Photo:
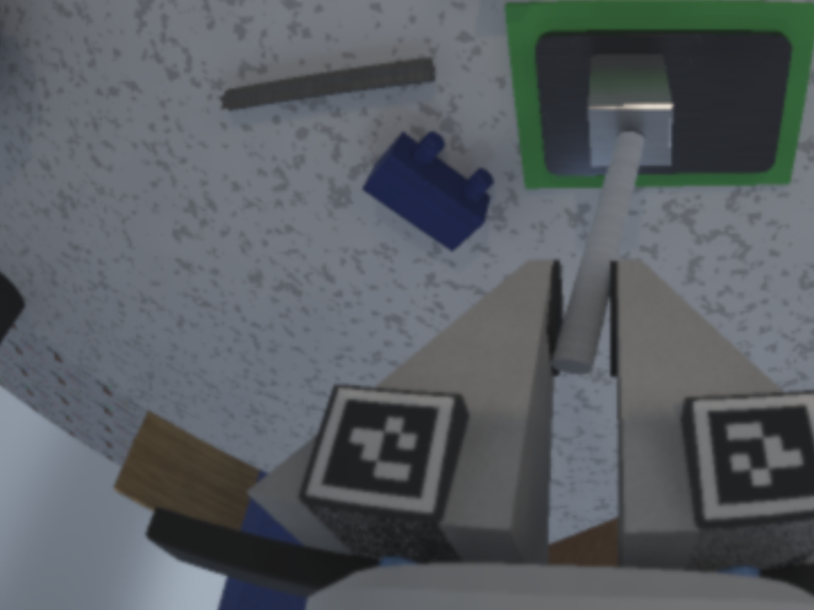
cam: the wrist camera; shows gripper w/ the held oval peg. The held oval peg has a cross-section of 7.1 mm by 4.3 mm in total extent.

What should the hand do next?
Tilt the held oval peg's tail end 10° to the right, pivoting on its tip. Move the held oval peg 1.2 mm away from the viewer. Then guide it straight in.

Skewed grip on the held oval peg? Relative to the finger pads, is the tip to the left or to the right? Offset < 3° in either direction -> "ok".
Right
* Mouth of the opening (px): (630, 137)
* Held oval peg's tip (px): (630, 138)
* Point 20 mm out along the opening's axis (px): (633, 183)
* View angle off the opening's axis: 32°
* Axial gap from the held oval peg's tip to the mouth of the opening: 2.3 mm
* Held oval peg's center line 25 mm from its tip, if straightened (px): (634, 198)
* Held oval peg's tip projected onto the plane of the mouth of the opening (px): (630, 133)
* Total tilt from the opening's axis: 10°
